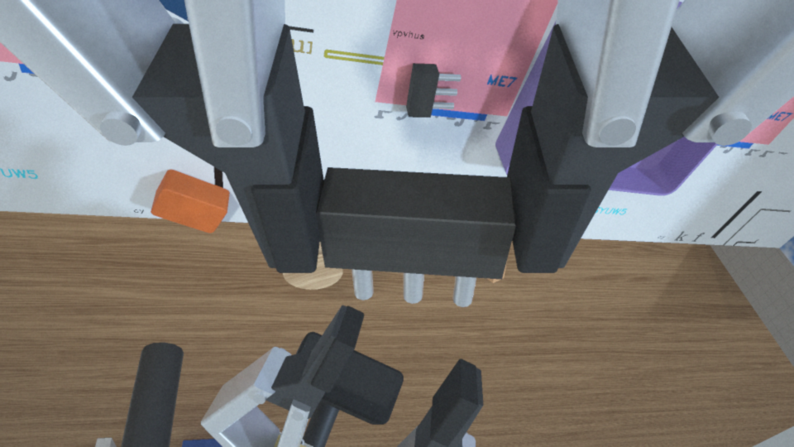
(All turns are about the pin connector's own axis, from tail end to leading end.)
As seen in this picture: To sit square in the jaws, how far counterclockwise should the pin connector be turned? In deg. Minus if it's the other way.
+5

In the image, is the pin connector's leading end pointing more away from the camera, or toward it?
away

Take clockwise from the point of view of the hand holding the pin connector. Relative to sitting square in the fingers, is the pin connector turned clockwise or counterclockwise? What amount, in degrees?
clockwise, 5 degrees

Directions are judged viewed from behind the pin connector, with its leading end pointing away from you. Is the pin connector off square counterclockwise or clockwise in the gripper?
clockwise

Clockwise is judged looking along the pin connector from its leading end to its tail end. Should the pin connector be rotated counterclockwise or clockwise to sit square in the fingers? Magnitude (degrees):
clockwise, 5 degrees
